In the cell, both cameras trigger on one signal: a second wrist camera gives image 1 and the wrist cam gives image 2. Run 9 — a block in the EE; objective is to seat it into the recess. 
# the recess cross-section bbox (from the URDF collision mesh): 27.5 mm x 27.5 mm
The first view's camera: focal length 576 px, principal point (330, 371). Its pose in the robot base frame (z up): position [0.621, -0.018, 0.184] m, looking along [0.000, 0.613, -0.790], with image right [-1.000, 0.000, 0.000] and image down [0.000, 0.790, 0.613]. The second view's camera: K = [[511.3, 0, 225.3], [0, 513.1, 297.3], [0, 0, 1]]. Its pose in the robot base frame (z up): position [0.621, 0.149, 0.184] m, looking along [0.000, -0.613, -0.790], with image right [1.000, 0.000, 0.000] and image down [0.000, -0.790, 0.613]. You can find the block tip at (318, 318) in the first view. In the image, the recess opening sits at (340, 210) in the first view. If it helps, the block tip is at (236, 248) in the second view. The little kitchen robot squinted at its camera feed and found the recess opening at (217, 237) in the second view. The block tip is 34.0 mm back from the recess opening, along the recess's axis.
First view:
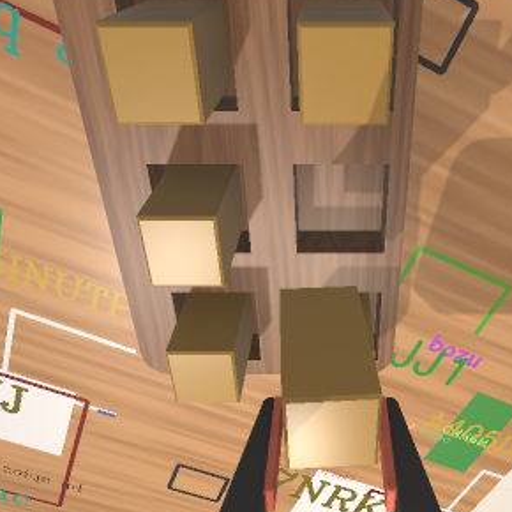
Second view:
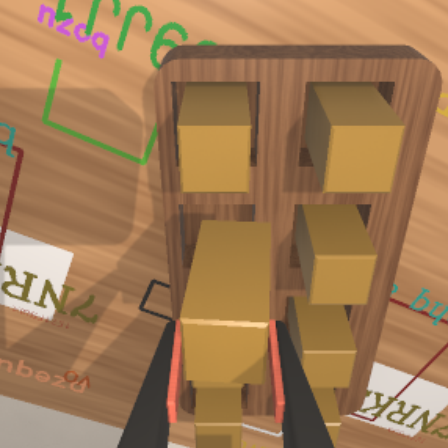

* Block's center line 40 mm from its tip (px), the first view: (330, 418)
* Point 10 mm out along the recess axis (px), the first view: (341, 224)
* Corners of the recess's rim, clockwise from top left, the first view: (293, 164), (389, 164), (384, 252), (296, 252)
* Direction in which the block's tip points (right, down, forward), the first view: [-0.08, -0.60, 0.79]
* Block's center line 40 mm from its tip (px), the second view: (225, 339)
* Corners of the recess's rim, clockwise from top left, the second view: (178, 204), (255, 204), (252, 267), (182, 267)
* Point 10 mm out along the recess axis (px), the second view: (216, 251)
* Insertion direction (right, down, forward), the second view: [0.00, -0.61, 0.79]
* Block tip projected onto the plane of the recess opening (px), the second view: (234, 197)
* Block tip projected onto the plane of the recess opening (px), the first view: (320, 260)
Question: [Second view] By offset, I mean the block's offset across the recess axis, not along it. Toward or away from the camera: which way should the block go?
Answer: Away from the camera
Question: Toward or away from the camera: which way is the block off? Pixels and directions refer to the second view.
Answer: Toward the camera
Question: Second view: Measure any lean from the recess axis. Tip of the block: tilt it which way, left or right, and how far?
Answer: 5° to the left
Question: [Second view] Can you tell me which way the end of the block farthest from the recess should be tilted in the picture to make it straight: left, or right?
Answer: Right
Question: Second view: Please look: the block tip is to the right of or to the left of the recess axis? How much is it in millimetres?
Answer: Right, 6.3 mm
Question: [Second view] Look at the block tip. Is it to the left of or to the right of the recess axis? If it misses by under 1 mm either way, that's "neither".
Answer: Right
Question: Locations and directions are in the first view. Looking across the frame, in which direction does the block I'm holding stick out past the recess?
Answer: To the left.
